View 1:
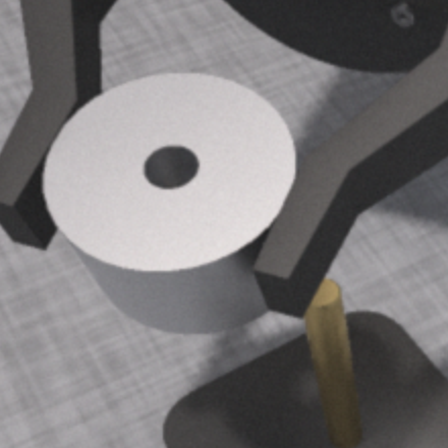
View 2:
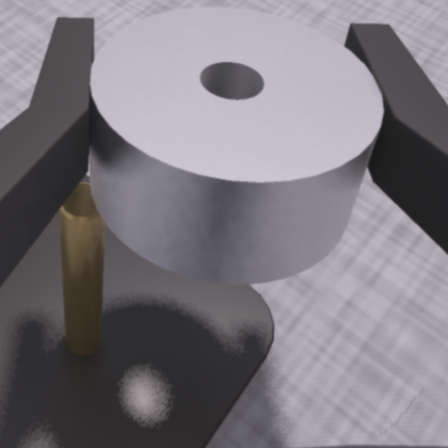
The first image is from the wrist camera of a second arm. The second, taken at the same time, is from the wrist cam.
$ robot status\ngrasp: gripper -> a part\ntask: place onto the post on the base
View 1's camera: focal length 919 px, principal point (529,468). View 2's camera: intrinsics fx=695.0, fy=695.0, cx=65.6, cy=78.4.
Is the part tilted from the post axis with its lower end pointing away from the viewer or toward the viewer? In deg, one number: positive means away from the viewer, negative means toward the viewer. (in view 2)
-7.9
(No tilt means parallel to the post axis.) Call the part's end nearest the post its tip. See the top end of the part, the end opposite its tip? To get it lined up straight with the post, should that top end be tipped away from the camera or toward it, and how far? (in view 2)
Toward the camera, 7.9 degrees.
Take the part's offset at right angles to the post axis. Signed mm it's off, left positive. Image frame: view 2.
-21.0 mm
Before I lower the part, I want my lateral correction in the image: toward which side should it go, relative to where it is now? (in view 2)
The left.
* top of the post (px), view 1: (319,291)
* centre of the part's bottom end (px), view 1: (205,239)
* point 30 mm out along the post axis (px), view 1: (297,166)
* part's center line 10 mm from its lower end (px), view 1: (188,204)
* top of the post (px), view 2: (82,199)
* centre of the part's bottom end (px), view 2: (216,180)
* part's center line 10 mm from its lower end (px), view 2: (223,132)
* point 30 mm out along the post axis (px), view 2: (80,68)
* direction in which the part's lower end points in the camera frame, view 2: [0.02, 0.80, 0.60]
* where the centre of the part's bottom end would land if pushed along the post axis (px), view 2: (211,204)
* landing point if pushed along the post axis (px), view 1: (212,264)
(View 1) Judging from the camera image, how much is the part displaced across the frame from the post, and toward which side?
17.7 mm toward the left
